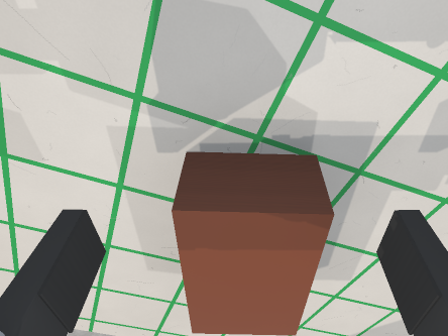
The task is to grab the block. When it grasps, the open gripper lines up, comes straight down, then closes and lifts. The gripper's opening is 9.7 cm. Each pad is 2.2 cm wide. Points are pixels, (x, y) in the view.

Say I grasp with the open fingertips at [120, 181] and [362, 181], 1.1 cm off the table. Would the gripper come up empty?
No
